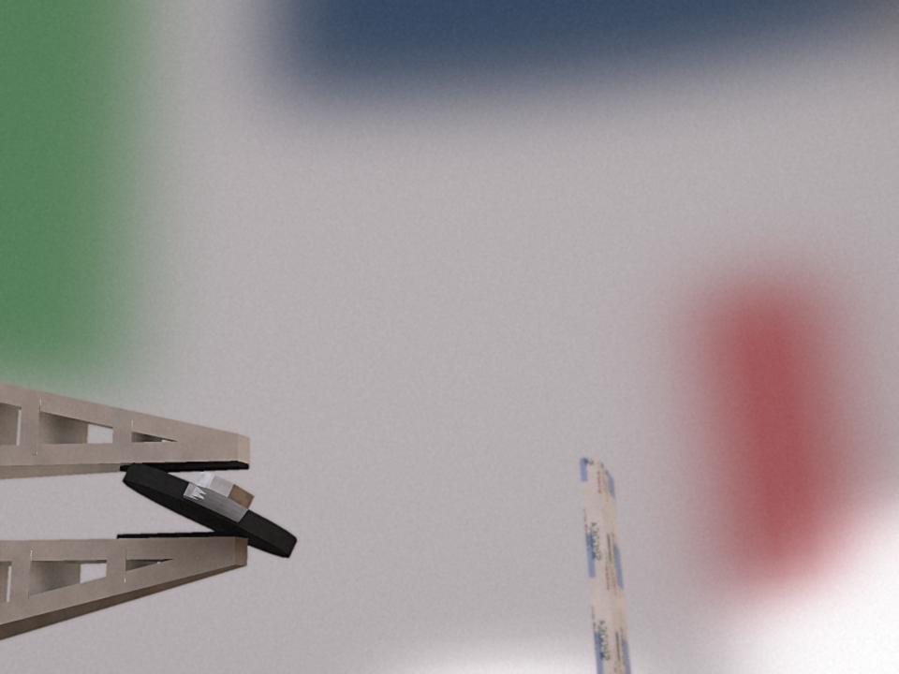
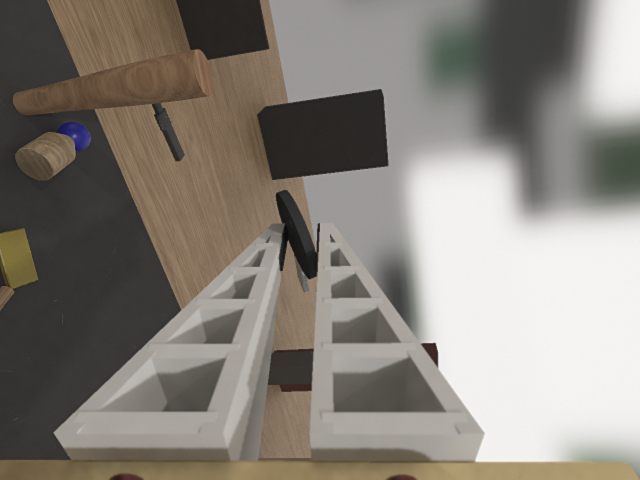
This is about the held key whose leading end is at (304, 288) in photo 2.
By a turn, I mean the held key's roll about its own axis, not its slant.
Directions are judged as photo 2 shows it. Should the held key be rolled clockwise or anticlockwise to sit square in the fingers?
Clockwise

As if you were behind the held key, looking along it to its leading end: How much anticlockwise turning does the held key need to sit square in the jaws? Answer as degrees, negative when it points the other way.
-24.2
